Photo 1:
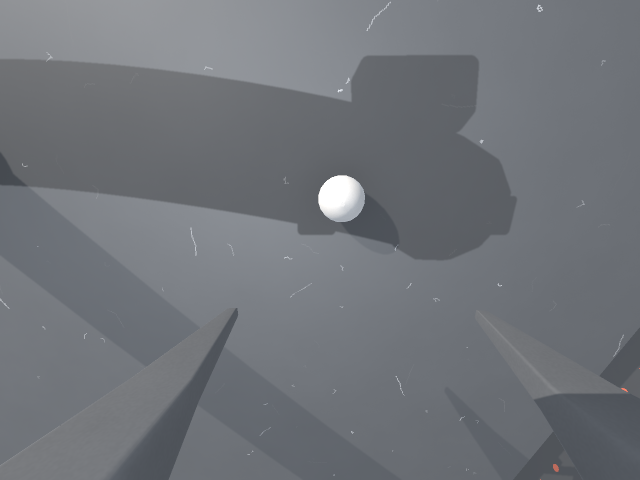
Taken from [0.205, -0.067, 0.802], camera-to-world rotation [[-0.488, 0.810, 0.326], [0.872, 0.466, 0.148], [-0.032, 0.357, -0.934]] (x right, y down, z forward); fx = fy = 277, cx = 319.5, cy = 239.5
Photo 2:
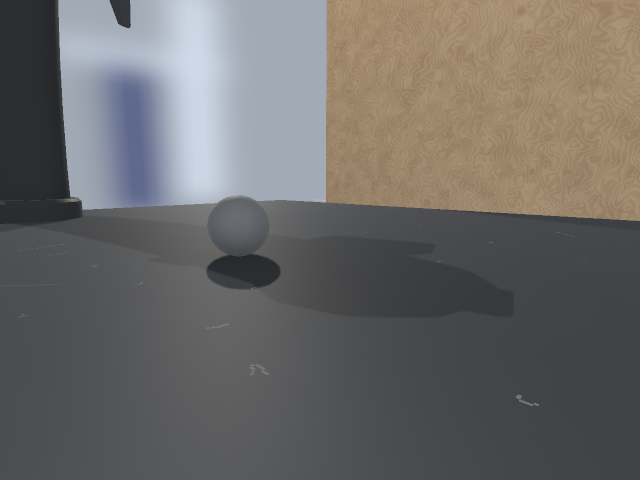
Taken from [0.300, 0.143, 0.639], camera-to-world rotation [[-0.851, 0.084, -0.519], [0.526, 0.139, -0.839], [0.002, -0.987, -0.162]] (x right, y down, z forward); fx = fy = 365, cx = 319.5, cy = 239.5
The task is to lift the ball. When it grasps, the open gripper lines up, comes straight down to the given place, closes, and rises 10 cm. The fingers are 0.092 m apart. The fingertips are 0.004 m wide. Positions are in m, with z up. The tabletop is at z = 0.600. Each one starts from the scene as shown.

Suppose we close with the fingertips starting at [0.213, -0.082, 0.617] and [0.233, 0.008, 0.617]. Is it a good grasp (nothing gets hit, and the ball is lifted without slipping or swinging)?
No.

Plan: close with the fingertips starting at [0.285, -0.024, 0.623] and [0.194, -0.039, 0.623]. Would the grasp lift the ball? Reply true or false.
false

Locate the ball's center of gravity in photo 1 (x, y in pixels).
[341, 198]

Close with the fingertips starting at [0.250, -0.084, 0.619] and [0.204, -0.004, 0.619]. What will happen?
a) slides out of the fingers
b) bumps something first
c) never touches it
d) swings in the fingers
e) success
a

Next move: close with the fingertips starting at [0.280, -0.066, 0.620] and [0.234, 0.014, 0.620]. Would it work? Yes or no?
No

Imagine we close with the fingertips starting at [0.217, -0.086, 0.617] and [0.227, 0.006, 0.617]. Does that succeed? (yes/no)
no

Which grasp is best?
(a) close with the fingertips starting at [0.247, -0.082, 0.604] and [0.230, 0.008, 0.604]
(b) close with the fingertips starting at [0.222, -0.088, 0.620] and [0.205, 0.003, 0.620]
(a)
